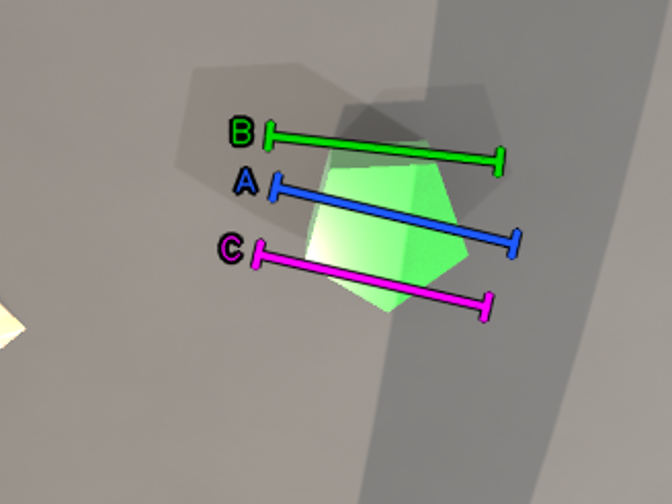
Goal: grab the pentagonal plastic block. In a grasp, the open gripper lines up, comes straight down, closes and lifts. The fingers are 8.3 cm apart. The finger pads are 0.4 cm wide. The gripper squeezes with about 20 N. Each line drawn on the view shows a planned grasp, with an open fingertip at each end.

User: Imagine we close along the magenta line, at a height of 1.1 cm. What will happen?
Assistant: A finger catches its edge, and pushes it aside.
